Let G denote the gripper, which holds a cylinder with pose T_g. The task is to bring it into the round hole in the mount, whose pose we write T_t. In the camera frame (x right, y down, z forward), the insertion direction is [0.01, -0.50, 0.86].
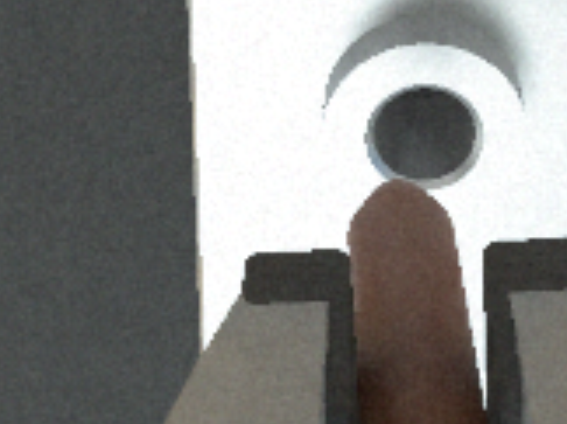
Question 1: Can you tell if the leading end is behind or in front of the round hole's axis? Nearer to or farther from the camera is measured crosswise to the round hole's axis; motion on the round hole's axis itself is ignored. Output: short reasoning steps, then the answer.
Leading end at (397, 206), round hole at (424, 138)
Gap along the axis ≈ 15.4 mm
Pushed straight in, it lands at (394, 120)
Its miss has a component of 19.4 px toward the viewer
Scale that way ≈ 10.27 px/mm
Offset = 19.4 / 10.27 = 1.9 mm
So: in front
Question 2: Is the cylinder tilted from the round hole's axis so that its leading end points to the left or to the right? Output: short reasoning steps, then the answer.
Leading end at (397, 206)
20 mm back along its center line: (413, 340)
If it were straight, that would be at (401, 344)
The difference has a component of 11.5 px to the right
At about 14.31 px/mm, that's 11.5 / 14.31 = 0.8 mm
Its tail end leans asin(0.8 / 20) = 2° that way, so its leading end points to the left
So: left
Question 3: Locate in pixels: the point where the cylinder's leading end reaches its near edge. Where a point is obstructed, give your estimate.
(395, 179)
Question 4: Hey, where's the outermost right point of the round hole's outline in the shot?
(476, 135)
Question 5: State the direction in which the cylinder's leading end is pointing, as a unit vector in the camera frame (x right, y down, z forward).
[-0.03, -0.49, 0.87]
